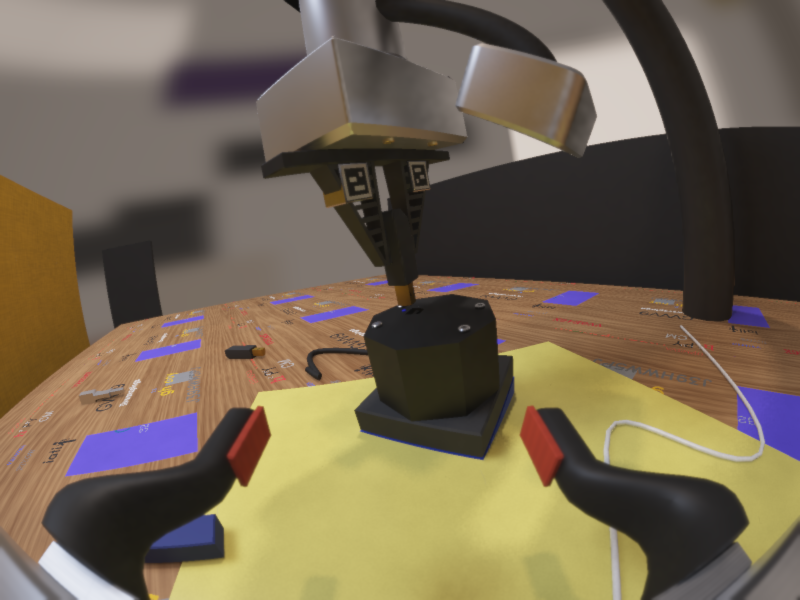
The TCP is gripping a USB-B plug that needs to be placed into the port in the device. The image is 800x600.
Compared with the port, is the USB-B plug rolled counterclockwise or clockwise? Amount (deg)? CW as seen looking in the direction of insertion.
Hard to tell from this view: somewhere between 5° clockwise and 27° counterclockwise. I'd look again from closer, or from another side.
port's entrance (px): [415, 311]
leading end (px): [407, 303]
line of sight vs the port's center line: 70°
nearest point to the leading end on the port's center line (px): [413, 303]
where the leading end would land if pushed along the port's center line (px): [409, 311]
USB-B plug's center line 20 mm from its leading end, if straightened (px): [400, 266]
